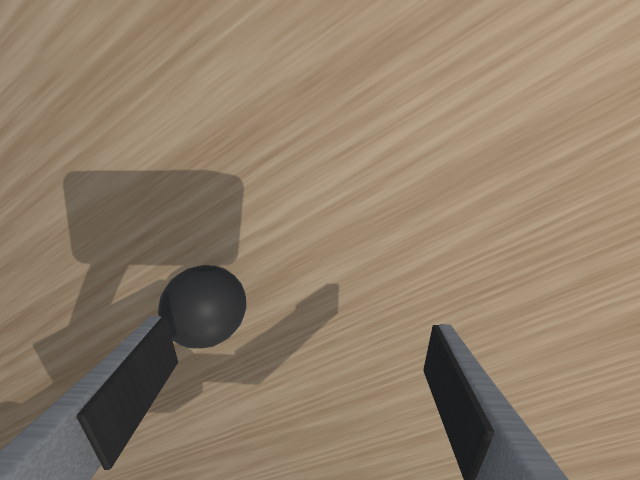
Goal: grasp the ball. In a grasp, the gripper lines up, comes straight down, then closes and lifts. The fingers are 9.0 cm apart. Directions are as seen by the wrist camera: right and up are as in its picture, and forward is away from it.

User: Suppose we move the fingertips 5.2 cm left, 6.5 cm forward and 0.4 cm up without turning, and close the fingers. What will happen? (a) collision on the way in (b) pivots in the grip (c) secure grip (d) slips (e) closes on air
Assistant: c

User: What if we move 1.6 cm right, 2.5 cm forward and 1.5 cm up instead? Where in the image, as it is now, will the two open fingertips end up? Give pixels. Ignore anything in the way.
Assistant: (238, 286) and (441, 290)

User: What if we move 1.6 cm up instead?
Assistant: (173, 295) and (427, 302)

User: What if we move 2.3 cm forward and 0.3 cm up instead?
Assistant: (201, 313) and (406, 319)
